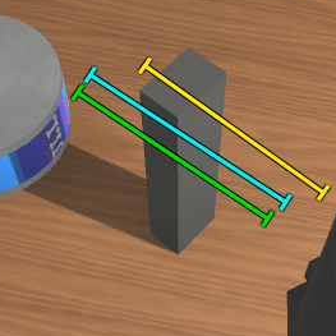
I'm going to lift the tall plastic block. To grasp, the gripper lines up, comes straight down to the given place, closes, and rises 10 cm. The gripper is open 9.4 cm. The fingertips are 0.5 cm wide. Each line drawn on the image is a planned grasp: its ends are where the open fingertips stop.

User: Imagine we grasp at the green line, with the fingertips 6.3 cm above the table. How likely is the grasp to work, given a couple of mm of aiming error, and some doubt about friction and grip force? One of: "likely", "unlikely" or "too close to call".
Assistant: likely
